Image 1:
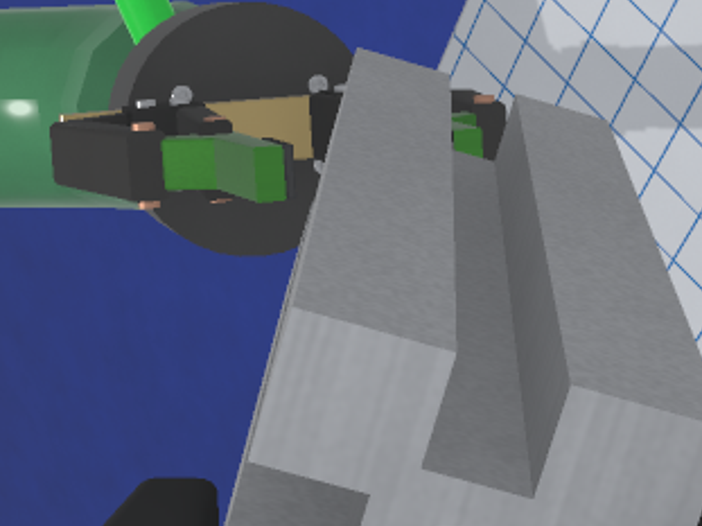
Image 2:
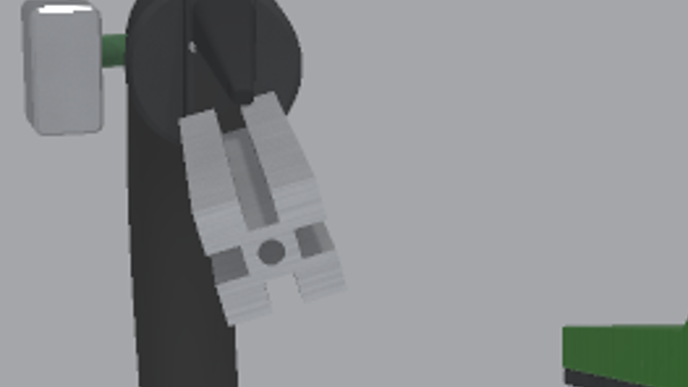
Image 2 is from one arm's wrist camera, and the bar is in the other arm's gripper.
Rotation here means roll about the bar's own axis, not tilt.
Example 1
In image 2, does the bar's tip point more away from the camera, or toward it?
toward
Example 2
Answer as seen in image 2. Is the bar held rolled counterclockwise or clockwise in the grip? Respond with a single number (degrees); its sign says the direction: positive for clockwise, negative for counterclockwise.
-17
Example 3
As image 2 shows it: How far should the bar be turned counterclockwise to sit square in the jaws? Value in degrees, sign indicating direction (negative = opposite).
-17
